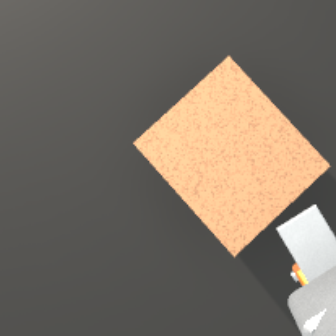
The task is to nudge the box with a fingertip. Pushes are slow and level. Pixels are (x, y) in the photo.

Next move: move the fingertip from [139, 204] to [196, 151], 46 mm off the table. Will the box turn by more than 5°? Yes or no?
Yes
